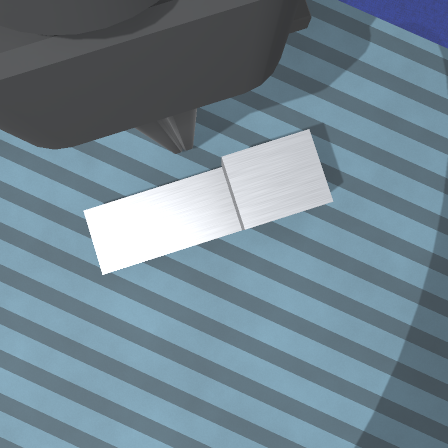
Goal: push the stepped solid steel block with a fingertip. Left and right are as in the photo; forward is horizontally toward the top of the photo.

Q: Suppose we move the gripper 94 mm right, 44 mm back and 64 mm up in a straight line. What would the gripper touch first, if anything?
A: The stepped solid steel block
